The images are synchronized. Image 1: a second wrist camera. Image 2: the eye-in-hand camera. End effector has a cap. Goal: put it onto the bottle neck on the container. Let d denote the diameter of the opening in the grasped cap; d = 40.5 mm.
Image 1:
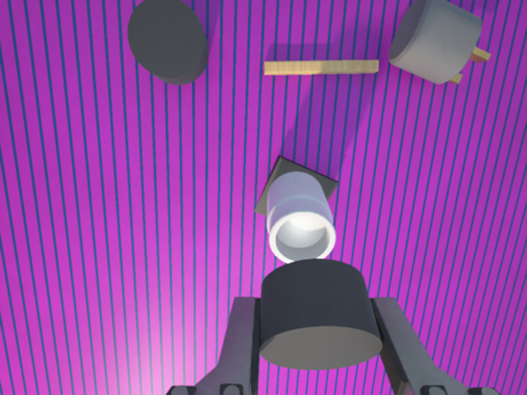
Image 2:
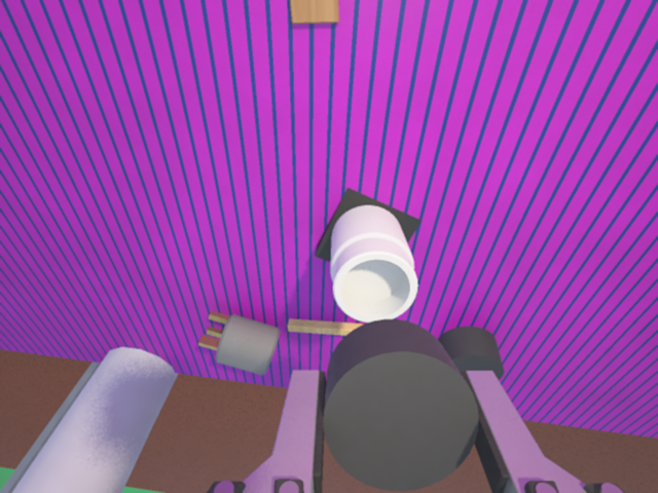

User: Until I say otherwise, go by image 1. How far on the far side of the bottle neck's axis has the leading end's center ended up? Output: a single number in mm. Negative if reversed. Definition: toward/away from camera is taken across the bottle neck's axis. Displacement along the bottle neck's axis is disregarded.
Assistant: -7.1
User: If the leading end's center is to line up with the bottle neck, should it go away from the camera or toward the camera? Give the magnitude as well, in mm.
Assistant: away, 7.1 mm
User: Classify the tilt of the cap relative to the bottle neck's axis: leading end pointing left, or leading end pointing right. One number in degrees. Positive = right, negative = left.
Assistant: 3
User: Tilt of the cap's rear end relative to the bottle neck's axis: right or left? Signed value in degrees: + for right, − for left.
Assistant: -3
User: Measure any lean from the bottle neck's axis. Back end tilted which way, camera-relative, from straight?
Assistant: Away from the camera.
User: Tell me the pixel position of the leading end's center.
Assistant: [312, 287]
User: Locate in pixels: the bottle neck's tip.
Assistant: [302, 240]
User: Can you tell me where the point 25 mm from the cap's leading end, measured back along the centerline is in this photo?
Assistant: [319, 348]
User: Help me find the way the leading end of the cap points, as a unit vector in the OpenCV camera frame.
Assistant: [0.00, -0.69, 0.72]
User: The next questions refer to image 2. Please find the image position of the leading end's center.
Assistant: [388, 377]
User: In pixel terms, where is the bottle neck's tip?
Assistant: [375, 289]
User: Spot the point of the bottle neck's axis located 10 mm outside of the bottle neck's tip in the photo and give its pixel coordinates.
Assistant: [377, 302]
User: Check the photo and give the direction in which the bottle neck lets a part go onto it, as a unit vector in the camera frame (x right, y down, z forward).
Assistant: [0.01, -0.45, 0.89]
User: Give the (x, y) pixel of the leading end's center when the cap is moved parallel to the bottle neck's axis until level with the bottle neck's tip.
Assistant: [376, 302]
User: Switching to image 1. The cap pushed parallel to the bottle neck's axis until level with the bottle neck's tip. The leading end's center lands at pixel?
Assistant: [301, 230]
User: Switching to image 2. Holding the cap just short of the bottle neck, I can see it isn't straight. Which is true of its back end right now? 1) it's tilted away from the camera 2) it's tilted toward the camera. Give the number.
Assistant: 2
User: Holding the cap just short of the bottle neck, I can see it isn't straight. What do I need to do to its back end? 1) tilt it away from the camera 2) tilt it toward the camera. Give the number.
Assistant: 1
